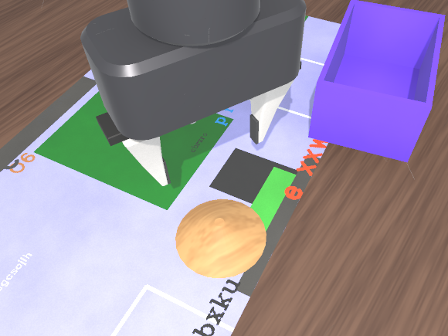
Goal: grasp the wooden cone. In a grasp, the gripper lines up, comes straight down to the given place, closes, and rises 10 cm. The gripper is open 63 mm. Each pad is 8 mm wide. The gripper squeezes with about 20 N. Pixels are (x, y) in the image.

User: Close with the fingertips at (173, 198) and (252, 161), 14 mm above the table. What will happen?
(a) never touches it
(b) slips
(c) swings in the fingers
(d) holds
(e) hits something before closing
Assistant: a
